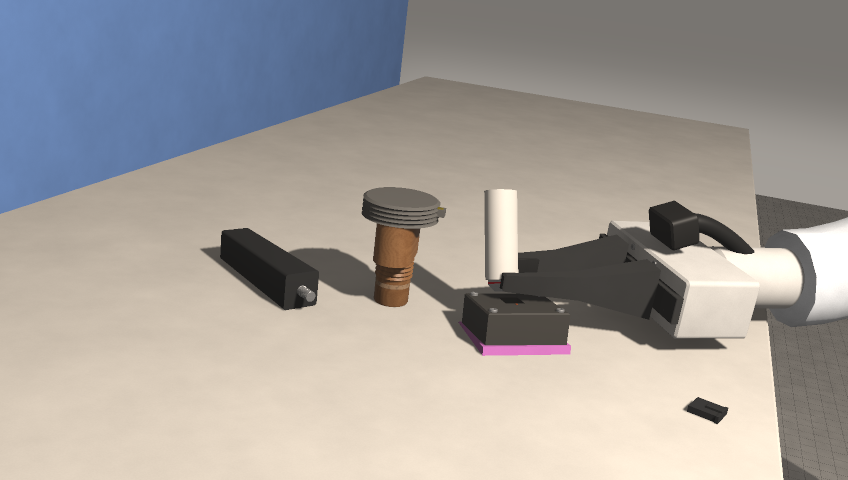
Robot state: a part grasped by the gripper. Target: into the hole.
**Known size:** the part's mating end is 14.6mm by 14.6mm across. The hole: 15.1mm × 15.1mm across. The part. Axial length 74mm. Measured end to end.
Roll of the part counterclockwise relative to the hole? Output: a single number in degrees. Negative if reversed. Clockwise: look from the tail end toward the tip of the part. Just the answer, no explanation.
28

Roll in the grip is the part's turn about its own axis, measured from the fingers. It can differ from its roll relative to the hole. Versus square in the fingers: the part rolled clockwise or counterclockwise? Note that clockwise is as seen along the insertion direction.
Counterclockwise

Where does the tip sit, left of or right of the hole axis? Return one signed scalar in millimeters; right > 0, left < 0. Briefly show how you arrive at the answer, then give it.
Tip at (502, 291), hole at (511, 300)
Gap along the axis ≈ 4.2 mm
Pushed straight in, it lands at (501, 297)
Its miss has a component of 10.4 px left
Scale that way ≈ 1.37 px/mm
Offset = 10.4 / 1.37 = 7.6 mm
Answer: -7.6

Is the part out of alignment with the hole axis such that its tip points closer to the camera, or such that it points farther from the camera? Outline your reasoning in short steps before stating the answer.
If it were straight, the part would be seen about 75° from end-on
It's seen about 90° from end-on
Its tail end leans 90 - 75 = 15° farther from the camera, so its tip points closer to the camera
Answer: Closer
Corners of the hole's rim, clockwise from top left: (498, 297), (517, 297), (525, 303), (505, 303)
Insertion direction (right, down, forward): [-0.09, 0.97, 0.21]
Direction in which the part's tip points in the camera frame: [0.01, 1.00, -0.06]
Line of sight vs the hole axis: 75°
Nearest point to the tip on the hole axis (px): (512, 294)
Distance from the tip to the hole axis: 9.7 mm
